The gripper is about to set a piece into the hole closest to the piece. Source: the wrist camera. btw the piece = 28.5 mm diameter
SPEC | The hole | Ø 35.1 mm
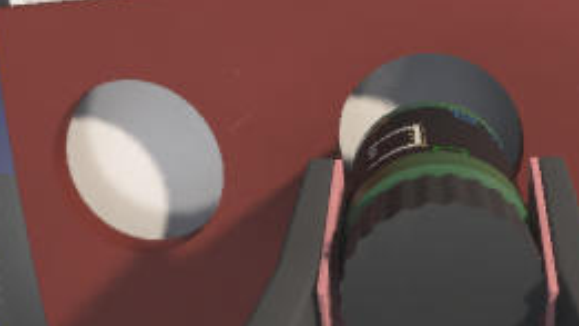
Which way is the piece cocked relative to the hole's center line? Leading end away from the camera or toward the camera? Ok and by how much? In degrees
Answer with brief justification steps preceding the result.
Leading end at x=429, y=173
50 mm back along its center line: x=442, y=285
If it were straight, that would be at x=427, y=278
The difference has a component of 6.6 px away from the camera
At about 6.75 px/mm, that's 6.6 / 6.75 = 1.0 mm
Its back end leans asin(1.0 / 50) = 1° that way, so its leading end points toward the camera
Final answer: 1° toward
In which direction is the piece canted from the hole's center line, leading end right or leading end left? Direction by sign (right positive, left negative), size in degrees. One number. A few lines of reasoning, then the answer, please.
Leading end at x=429, y=173
50 mm back along its center line: x=442, y=285
If it were straight, that would be at x=427, y=278
The difference has a component of 14.4 px right
At about 7.51 px/mm, that's 14.4 / 7.51 = 1.9 mm
Its back end leans asin(1.9 / 50) = 2° that way, so its leading end points left
Final answer: -2
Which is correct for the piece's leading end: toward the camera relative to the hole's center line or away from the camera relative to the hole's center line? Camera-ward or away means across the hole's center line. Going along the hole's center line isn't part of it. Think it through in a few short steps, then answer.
Leading end at x=429, y=173, hole at x=429, y=145
Gap along the axis ≈ 2.7 mm
Pushed straight in, it lands at x=429, y=169
Its miss has a component of 23.6 px away from the camera
Scale that way ≈ 5.13 px/mm
Offset = 23.6 / 5.13 = 4.6 mm
Final answer: Away
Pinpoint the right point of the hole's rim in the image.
x=523, y=146
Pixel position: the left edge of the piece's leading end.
x=362, y=172
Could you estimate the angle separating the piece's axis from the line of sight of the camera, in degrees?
18
